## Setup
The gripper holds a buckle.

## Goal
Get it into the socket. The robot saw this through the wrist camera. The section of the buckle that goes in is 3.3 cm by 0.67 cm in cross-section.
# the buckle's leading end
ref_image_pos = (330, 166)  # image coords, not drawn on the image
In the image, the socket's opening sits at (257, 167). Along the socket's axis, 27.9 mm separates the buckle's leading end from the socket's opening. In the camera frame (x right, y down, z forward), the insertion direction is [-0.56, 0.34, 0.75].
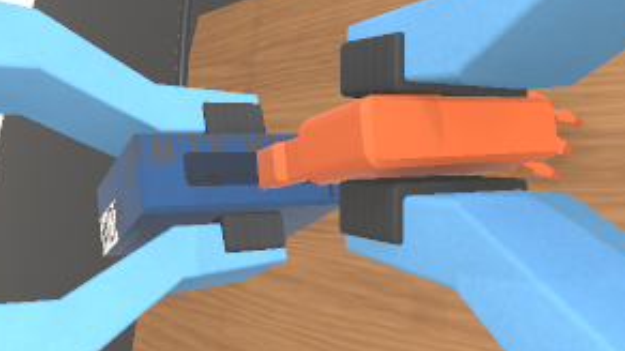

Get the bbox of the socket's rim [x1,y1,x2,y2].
[182, 150, 327, 186]
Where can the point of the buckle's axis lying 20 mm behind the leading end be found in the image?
(392, 149)
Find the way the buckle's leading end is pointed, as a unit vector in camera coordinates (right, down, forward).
[-0.60, 0.15, 0.78]
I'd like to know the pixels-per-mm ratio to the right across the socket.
4.3
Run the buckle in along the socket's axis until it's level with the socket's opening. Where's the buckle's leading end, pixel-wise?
(269, 208)
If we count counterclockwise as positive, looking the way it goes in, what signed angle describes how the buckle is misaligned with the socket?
2°
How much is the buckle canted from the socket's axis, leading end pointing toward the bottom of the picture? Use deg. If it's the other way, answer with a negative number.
-11
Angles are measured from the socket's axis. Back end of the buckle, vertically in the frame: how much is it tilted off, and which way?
11°, down
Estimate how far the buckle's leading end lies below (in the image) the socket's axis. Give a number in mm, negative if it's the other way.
8.5
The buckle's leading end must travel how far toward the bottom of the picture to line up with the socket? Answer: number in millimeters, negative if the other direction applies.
-8.5
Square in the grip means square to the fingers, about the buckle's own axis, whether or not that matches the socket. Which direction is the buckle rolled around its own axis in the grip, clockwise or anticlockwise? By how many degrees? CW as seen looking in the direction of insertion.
2° anticlockwise
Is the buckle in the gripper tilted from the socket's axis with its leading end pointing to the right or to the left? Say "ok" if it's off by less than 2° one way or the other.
left
